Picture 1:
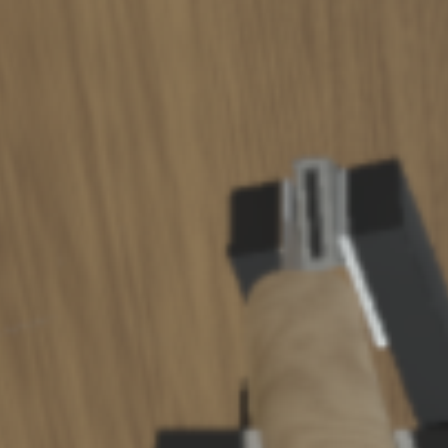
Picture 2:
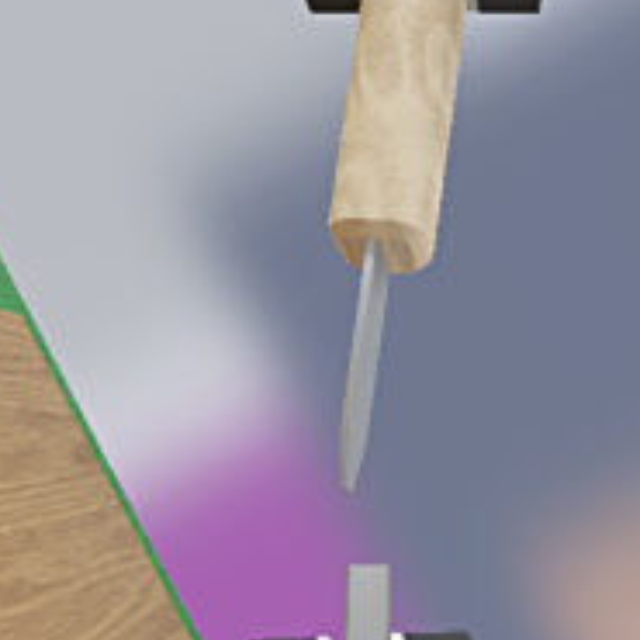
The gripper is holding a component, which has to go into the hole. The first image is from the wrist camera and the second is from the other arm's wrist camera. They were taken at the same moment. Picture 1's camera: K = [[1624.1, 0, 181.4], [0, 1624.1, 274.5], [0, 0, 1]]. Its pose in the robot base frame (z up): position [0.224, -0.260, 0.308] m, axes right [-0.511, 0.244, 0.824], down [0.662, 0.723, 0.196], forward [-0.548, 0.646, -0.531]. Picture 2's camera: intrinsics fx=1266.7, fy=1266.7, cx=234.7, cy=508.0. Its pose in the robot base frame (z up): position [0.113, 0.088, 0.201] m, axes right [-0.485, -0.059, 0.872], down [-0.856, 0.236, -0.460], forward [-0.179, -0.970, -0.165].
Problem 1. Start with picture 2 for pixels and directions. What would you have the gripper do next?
Tilt the component's rear end 6° to the left and 21° further from the camera, pivoting on its tip. Roll it 6° anticlockwise, as seen from its rear end. Move the component 4.1 mm to the right and 4.8 mm further from the camera. Then slide it straight in.
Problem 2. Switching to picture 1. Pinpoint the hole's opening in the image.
[314, 212]
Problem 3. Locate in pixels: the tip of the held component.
[285, 244]
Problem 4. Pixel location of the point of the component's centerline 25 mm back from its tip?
[294, 303]
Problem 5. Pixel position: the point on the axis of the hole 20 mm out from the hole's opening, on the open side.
[303, 209]
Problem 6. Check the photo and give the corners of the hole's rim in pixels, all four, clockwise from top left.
[303, 167], [319, 166], [325, 258], [310, 259]
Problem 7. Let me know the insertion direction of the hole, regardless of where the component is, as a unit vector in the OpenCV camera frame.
[0.16, -0.01, 0.99]
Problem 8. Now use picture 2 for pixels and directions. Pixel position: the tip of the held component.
[346, 489]
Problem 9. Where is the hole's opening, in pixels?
[370, 592]
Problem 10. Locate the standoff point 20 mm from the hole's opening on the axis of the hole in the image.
[373, 473]
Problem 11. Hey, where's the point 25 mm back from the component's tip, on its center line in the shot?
[369, 326]
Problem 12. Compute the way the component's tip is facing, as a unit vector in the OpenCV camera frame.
[-0.15, 0.98, -0.12]
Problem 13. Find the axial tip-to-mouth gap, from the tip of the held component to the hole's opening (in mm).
14.3 mm
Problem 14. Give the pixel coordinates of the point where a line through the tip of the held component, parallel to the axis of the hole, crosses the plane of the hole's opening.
[342, 576]
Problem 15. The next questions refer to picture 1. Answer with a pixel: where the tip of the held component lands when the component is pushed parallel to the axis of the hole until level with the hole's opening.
[293, 245]
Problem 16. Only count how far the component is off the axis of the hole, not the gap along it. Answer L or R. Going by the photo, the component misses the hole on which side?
L
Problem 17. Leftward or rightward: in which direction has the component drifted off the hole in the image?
Leftward
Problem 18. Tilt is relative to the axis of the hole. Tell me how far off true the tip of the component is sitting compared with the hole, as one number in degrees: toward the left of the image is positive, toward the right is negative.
9°
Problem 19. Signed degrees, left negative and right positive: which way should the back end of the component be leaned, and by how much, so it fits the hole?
-9°
